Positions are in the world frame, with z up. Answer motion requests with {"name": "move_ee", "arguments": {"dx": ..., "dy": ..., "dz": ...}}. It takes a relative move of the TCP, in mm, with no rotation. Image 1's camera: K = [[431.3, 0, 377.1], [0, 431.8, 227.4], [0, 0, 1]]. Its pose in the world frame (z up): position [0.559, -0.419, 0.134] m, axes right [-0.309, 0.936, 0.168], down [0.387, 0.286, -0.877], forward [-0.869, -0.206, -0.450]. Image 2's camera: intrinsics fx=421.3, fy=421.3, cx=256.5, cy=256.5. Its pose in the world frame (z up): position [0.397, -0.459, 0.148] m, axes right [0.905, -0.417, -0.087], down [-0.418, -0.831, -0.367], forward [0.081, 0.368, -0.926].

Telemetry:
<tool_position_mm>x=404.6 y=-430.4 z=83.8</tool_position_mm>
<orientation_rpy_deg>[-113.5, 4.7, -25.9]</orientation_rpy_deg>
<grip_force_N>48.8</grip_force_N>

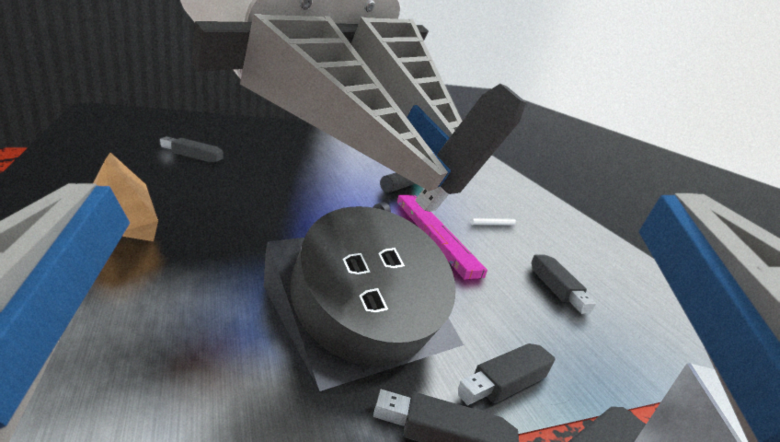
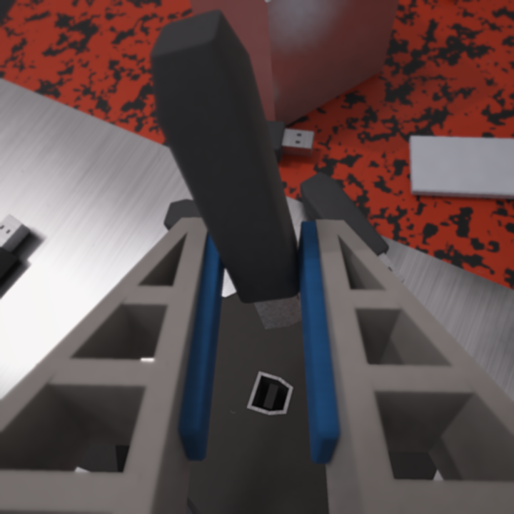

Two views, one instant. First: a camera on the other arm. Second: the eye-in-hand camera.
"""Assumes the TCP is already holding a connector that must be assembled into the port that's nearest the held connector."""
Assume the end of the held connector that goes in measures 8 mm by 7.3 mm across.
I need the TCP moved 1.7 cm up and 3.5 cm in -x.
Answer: {"name": "move_ee", "arguments": {"dx": -35.0, "dy": 0.0, "dz": 17.0}}
